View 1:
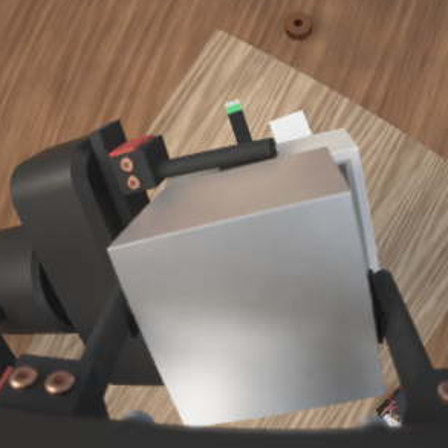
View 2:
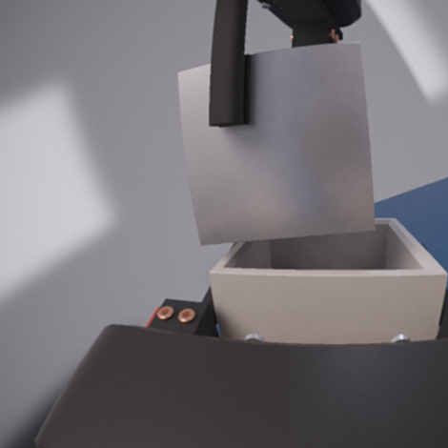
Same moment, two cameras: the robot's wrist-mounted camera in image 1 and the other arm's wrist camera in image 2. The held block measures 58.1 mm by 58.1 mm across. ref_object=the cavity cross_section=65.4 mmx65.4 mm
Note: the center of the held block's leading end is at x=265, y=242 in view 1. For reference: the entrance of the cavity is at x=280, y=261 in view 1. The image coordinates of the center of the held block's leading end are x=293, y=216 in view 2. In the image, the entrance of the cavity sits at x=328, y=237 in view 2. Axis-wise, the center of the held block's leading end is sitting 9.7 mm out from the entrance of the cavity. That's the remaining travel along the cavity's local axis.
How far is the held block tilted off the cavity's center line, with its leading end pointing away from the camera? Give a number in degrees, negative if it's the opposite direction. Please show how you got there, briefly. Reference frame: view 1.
Leading end at x=265, y=242
50 mm back along its center line: x=257, y=312
If it were straight, that would be at x=265, y=326
The difference has a component of 13.5 px nearer to the camera
At about 3.03 px/mm, that's 13.5 / 3.03 = 4.5 mm
Its tail end leans asin(4.5 / 50) = 5° that way, so its leading end points further from the camera
So: 5

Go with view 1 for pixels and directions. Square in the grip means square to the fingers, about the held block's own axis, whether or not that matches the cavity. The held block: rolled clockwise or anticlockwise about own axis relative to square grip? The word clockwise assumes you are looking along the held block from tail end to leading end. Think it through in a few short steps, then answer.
Across its leading end, its midline runs from x=190, y=259 to x=343, y=224
Square in the fingers, that would run from x=186, y=238 to x=345, y=245
So it's rolled about 16° anticlockwise
So: anticlockwise

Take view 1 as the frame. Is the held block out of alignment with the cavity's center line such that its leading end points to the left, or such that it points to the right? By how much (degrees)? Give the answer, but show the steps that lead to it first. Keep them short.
Leading end at x=265, y=242
50 mm back along its center line: x=257, y=312
If it were straight, that would be at x=265, y=326
The difference has a component of 7.2 px to the left
At about 3.78 px/mm, that's 7.2 / 3.78 = 1.9 mm
Its tail end leans asin(1.9 / 50) = 2° that way, so its leading end points to the right
So: 2° right

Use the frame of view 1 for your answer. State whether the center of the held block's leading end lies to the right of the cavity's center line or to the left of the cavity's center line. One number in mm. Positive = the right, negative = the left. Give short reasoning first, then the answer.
Leading end at x=265, y=242, cavity at x=280, y=261
Gap along the axis ≈ 9.7 mm
Pushed straight in, it lands at x=265, y=230
Its miss has a component of 13.9 px to the left
Scale that way ≈ 2.58 px/mm
Offset = 13.9 / 2.58 = 5.4 mm
So: -5.4

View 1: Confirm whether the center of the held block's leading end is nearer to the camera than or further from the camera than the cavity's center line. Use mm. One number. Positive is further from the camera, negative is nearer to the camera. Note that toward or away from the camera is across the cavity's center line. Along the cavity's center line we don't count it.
-13.5

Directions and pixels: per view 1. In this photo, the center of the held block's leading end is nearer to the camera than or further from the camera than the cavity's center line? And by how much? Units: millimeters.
13.5 mm nearer

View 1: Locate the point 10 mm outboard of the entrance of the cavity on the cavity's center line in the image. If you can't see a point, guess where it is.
x=280, y=274

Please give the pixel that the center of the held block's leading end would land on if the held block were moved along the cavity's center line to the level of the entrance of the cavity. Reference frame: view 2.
x=294, y=239
